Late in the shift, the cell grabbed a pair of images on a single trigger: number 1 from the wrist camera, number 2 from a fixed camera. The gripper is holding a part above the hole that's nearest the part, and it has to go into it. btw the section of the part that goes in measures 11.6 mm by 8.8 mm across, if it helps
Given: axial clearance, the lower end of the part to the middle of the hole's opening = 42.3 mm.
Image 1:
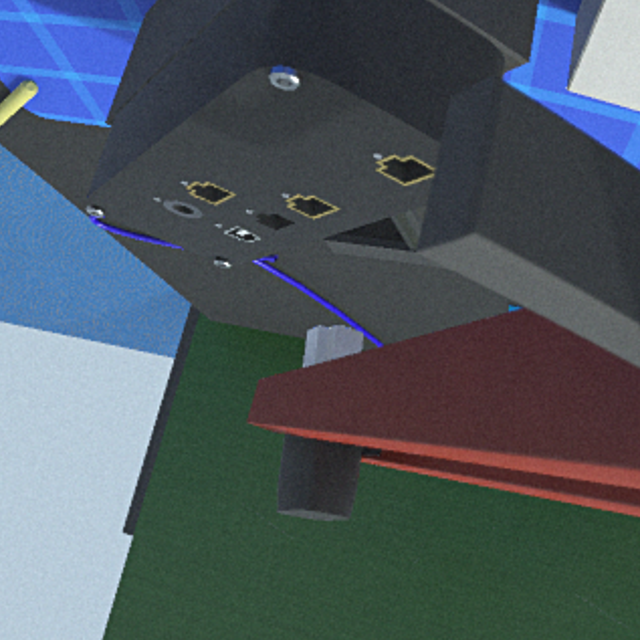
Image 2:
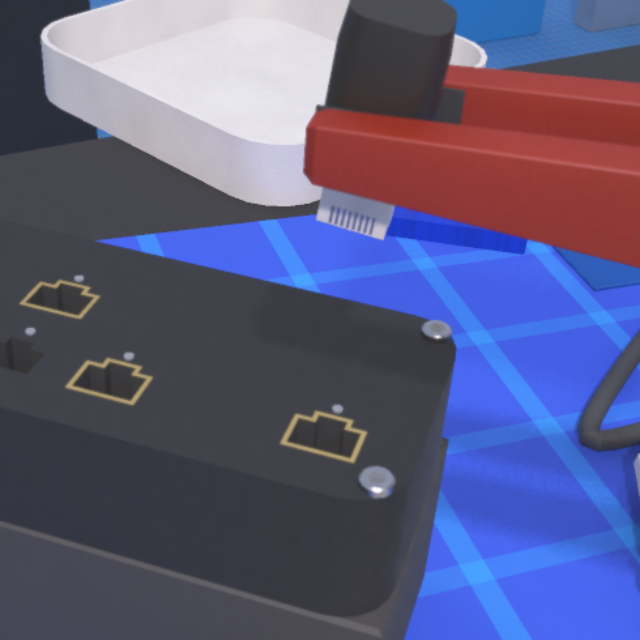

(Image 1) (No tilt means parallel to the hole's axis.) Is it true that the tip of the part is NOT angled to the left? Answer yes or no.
no
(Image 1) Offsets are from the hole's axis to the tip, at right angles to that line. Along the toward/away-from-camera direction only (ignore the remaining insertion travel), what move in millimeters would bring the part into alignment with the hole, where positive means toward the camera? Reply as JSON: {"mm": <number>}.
{"mm": -3.7}
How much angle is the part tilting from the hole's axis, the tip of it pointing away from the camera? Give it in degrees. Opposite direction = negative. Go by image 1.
4
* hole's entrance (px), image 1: [408, 171]
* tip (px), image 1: [335, 333]
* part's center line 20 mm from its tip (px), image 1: [324, 426]
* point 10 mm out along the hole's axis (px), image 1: [398, 210]
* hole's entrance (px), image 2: [324, 437]
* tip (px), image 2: [354, 220]
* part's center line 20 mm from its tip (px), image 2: [378, 117]
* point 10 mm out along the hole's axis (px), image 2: [327, 396]
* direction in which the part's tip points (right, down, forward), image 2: [-0.17, 0.71, 0.69]
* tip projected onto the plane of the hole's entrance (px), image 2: [335, 413]
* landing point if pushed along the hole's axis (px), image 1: [381, 157]
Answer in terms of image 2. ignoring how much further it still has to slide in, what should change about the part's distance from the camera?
make it closer
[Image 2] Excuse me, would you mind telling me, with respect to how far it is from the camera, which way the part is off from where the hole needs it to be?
Too far from the camera
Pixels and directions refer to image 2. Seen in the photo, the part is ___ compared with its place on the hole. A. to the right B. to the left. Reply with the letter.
A
